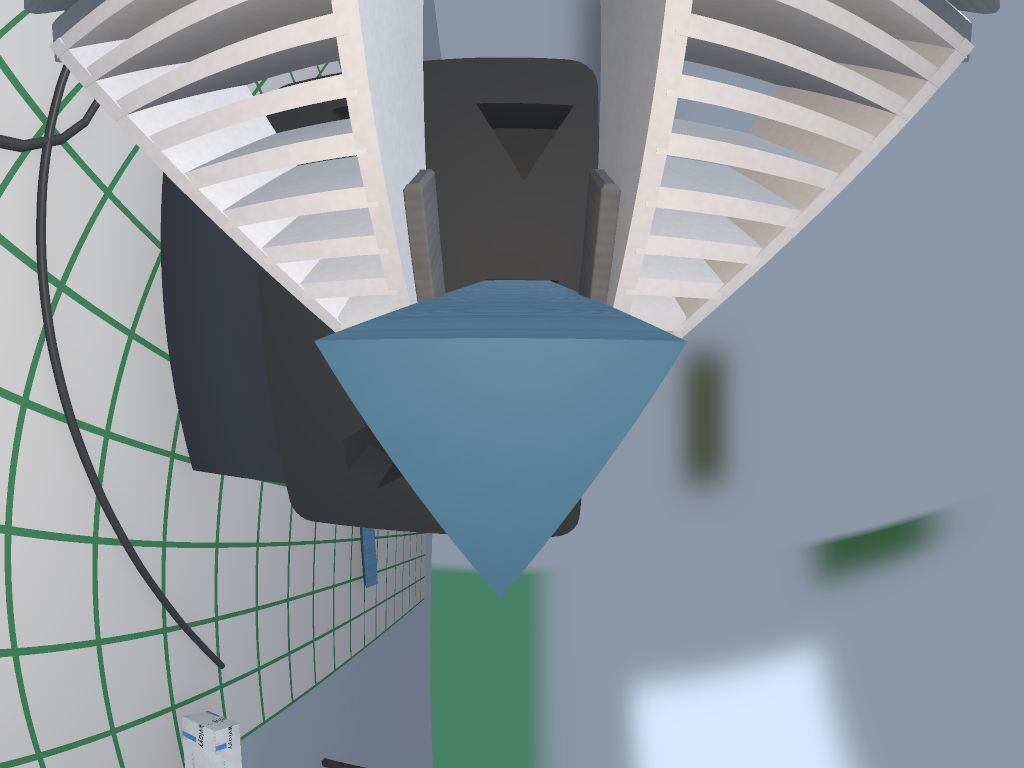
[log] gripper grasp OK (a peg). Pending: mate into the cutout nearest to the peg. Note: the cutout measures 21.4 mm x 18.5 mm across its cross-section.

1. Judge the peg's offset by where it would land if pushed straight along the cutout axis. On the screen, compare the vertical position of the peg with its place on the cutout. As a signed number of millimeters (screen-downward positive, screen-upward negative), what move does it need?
+1 mm
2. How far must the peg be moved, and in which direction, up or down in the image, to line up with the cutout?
1 mm down
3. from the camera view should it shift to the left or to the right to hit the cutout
to the right
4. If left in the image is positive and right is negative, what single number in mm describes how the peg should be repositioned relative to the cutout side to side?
-1 mm
